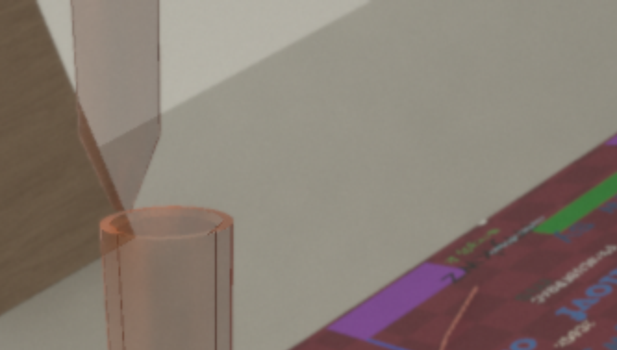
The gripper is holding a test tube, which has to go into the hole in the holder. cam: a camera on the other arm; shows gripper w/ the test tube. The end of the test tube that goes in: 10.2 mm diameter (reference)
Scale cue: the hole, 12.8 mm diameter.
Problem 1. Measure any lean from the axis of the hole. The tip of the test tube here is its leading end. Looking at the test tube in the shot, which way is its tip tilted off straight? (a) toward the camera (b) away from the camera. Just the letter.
b
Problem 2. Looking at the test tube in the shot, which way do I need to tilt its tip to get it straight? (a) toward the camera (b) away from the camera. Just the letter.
a
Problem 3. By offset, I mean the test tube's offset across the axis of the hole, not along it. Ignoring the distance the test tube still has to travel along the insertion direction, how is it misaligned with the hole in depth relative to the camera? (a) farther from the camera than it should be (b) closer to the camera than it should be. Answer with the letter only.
a
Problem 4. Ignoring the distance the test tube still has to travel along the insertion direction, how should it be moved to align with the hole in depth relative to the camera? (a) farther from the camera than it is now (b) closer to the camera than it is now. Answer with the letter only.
b
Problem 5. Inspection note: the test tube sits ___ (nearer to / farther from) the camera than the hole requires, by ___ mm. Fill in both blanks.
Farther from, 4.0 mm
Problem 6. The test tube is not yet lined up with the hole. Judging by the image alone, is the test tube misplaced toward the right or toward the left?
Toward the left
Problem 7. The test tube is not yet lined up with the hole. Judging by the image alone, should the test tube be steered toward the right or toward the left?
Toward the right
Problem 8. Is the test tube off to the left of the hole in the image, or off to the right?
It's off to the left.
